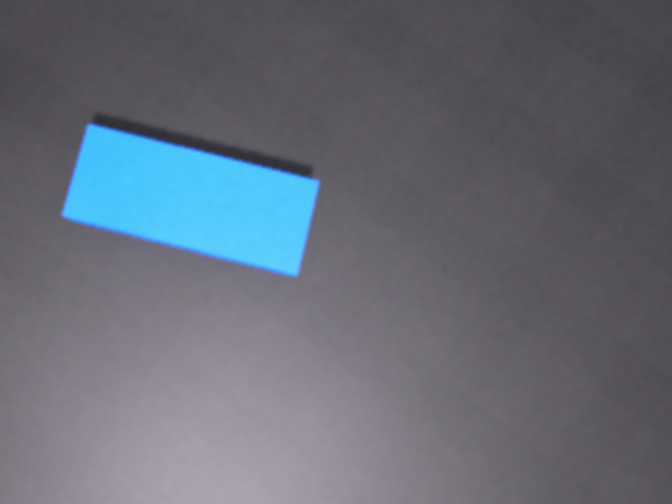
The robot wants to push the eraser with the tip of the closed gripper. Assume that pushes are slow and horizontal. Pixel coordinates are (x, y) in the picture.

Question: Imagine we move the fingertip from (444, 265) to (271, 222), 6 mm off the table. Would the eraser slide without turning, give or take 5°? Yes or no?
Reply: Yes
